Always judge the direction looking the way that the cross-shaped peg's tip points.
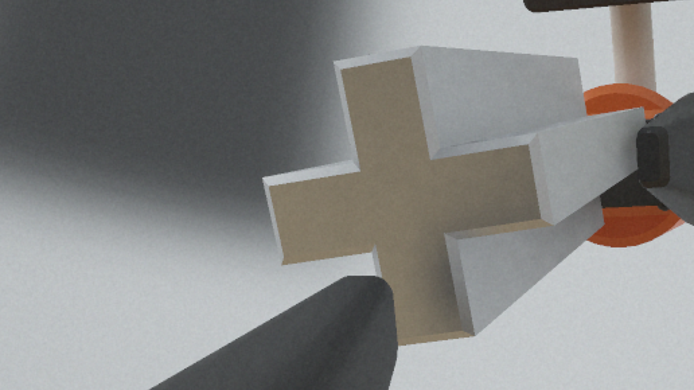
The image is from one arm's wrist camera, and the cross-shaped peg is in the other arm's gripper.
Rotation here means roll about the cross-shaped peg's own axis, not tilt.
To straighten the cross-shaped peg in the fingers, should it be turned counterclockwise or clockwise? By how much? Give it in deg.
Counterclockwise, 5°

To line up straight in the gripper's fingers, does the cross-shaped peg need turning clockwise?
No

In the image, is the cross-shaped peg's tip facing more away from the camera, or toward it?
Toward
